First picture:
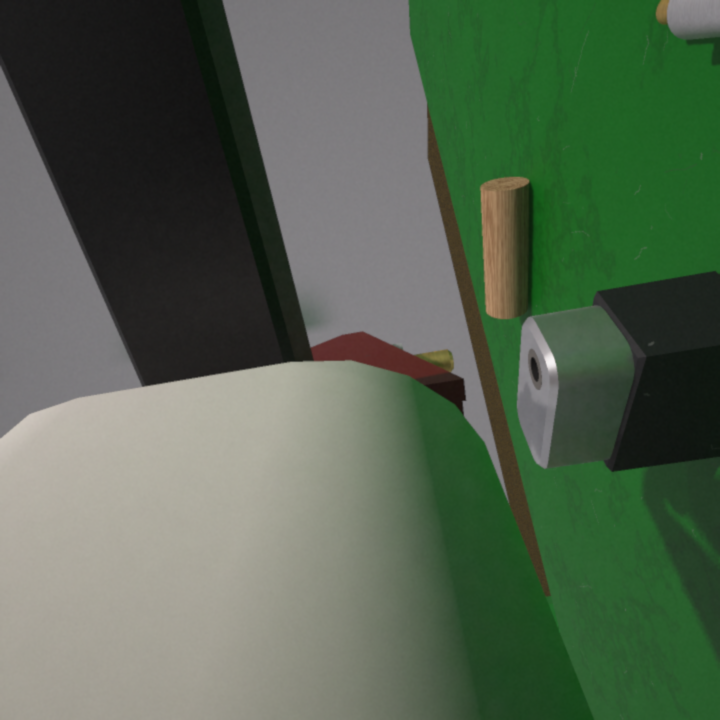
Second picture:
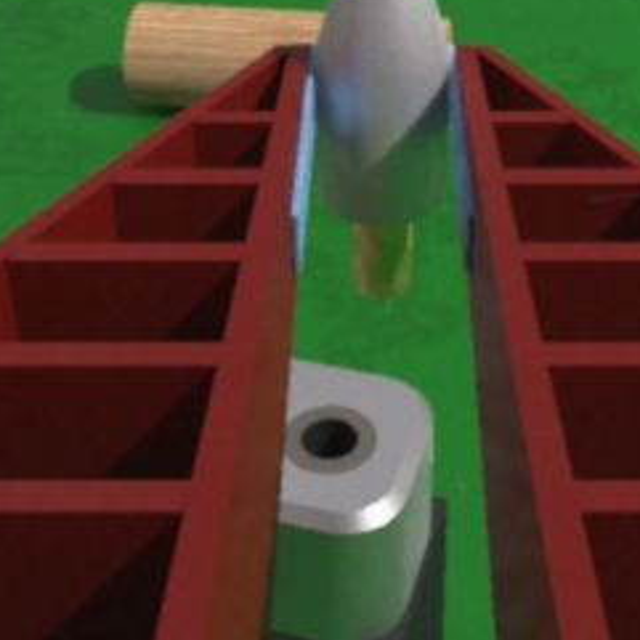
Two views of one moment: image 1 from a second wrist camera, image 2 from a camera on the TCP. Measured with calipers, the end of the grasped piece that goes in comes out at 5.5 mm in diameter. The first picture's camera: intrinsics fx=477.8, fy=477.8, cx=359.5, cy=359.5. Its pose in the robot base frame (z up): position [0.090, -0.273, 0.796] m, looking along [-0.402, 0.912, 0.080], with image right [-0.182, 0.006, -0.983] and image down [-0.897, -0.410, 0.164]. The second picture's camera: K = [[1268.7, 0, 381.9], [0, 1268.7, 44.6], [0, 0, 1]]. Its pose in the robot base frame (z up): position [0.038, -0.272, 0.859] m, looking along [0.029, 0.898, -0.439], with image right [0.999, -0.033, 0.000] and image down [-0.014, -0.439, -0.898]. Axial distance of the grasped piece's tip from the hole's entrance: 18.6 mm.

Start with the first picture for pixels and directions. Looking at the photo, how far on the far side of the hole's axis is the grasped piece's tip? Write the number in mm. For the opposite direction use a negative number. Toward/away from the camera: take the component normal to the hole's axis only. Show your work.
The first picture: leading end at (452, 360), hole at (534, 369)
The second picture: leading end at (382, 286), hole at (329, 439)
Let g be the gap along the axis, d the offset away from the first picture's camera, and s the offset downward in the first picture
s ≈ -5.2 mm
In the first picture it looks 17.5 mm out along the axis: 0.97 g + 0.26 d + 0.01 s = 17.5
In the second picture it looks 5.5 mm across the axis (right is positive): -0.43 d - 0.9 s = 5.5
Solving: g = 18.6 mm, d = -1.9 mm
Answer: -1.9
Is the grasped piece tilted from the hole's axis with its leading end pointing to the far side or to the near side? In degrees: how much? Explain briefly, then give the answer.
If it were straight, the grasped piece would be seen about 84° from end-on
It's seen about 84° from end-on
Its back end leans 84 - 84 = 0°
Answer: 0 deg
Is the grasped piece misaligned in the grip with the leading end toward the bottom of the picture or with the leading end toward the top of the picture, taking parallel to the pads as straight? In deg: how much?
0 deg
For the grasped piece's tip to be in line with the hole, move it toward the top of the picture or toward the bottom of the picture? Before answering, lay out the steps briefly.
Leading end at (452, 360), hole at (534, 369)
Gap along the axis ≈ 18.6 mm
Pushed straight in, it lands at (532, 346)
Its miss has a component of 22.4 px toward the top of the picture
Scale that way ≈ 4.31 px/mm
Offset = 22.4 / 4.31 = 5.2 mm
Answer: down
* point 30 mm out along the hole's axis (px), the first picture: (407, 389)
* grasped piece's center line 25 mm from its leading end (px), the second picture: (382, 56)
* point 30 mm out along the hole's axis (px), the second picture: (323, 192)
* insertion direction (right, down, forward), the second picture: [0.00, 0.90, 0.44]
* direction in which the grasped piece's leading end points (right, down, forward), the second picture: [0.00, 0.90, 0.44]
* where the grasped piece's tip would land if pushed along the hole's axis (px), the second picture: (382, 432)
